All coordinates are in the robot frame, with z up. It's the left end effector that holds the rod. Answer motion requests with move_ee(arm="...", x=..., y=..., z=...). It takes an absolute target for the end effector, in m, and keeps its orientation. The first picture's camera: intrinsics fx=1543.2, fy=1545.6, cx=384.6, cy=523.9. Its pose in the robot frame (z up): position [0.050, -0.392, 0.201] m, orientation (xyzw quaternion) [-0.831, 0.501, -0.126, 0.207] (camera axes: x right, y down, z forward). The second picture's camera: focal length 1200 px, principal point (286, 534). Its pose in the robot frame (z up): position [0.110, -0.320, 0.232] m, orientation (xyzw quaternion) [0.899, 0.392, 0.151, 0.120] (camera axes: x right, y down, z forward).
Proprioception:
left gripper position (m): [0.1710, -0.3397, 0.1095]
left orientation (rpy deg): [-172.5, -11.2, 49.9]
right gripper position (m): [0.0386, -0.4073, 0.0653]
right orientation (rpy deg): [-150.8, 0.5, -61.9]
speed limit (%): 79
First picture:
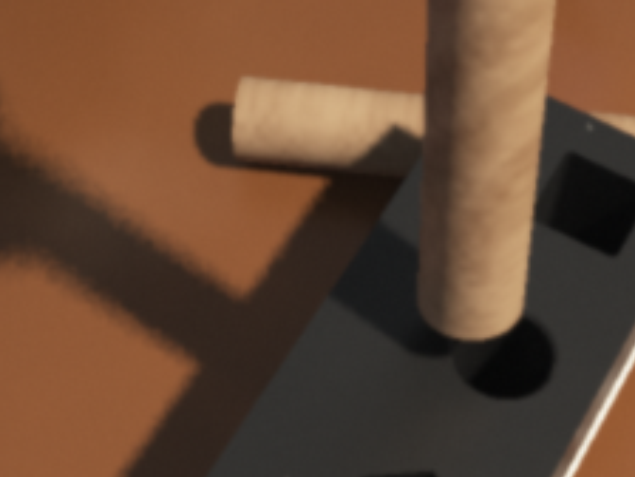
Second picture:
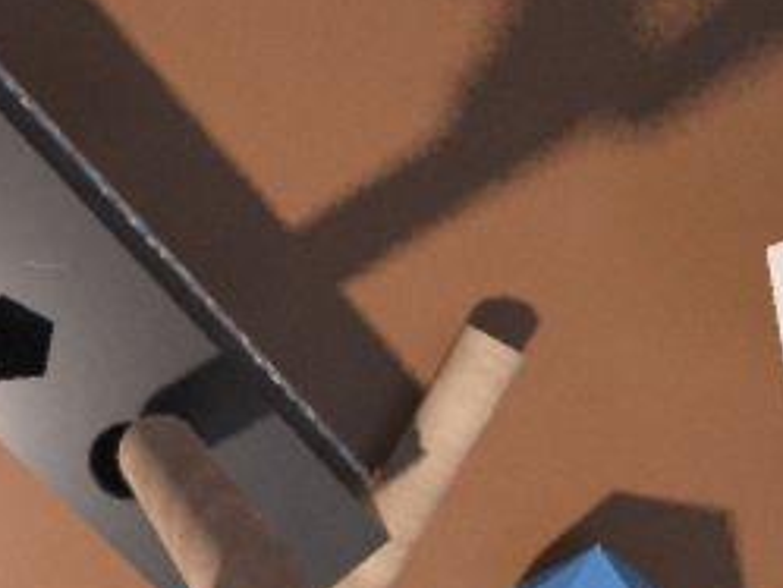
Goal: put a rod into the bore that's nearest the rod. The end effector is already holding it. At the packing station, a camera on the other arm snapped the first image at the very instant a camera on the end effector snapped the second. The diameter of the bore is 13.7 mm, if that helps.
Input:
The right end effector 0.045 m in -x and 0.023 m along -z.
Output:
move_ee(arm="right", x=-0.0064, y=-0.4073, z=0.0423)
